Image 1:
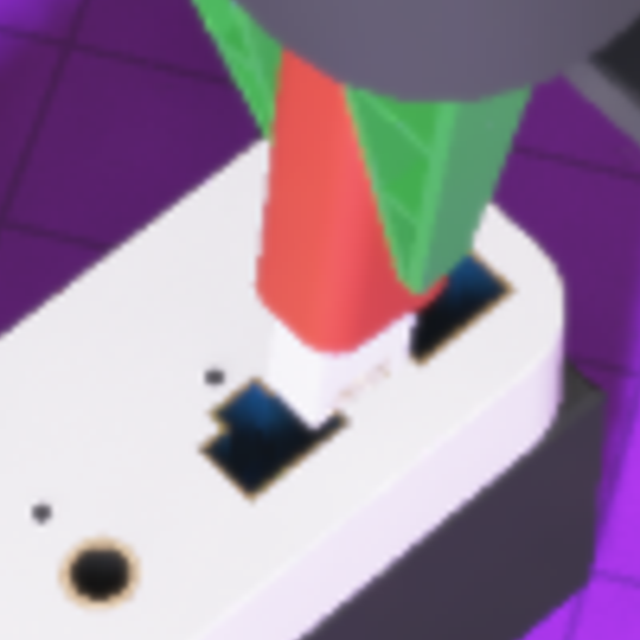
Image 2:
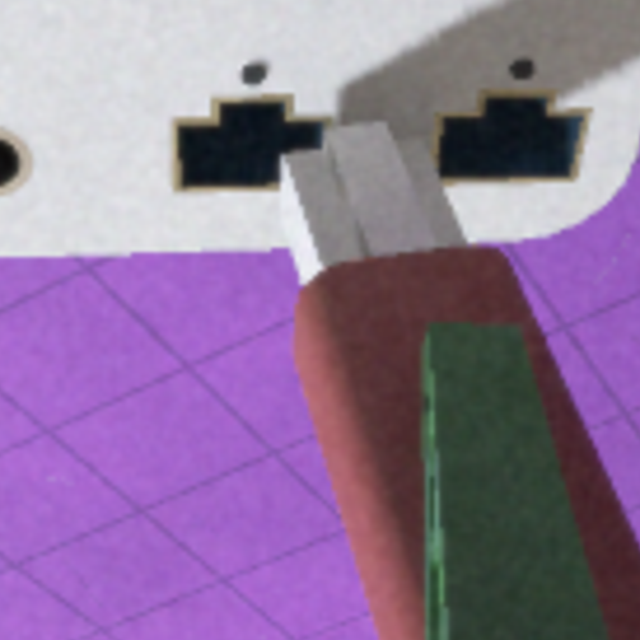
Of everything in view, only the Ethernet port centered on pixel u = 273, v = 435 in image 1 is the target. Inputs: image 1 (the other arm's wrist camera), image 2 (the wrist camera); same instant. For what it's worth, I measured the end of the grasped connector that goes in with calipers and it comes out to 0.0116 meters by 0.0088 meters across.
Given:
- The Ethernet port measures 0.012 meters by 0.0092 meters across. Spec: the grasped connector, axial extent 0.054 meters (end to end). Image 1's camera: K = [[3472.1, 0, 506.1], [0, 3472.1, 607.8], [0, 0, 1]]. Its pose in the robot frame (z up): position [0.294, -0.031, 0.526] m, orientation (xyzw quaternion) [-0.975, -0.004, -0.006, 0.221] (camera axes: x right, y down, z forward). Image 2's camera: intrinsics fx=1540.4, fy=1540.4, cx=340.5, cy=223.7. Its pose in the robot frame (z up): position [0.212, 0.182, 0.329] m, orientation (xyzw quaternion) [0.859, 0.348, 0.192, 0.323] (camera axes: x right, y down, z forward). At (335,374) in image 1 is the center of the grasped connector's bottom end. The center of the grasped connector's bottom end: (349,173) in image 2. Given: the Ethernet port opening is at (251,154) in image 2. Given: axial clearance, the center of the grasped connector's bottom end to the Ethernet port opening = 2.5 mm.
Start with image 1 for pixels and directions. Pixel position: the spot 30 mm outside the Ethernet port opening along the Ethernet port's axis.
(257,273)
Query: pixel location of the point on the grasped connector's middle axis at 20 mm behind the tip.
(355,251)
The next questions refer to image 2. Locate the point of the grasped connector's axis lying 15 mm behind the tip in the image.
(399,306)
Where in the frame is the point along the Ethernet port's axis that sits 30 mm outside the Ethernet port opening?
(279,441)
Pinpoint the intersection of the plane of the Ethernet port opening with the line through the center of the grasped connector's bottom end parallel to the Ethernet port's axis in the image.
(346,153)
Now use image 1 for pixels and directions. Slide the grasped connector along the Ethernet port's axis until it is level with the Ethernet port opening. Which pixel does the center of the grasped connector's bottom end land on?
(336,387)
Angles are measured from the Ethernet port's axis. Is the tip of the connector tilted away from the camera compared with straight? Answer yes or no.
no
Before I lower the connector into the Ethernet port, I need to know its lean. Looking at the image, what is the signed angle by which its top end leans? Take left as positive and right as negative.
-7°
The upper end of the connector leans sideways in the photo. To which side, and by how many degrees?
Right, 7°
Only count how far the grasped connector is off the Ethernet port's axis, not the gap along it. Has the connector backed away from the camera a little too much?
Yes
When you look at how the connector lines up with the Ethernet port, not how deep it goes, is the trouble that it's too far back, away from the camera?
Yes
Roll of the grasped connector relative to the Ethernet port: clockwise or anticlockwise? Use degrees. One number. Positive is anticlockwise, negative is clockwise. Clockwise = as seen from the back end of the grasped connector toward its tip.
0
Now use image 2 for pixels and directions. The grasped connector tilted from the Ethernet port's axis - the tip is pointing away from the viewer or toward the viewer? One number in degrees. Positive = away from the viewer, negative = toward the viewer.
-2
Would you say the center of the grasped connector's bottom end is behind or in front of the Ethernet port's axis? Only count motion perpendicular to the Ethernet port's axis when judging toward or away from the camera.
Behind
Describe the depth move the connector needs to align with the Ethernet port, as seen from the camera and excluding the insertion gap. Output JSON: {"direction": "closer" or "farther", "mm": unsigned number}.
{"direction": "closer", "mm": 1.2}
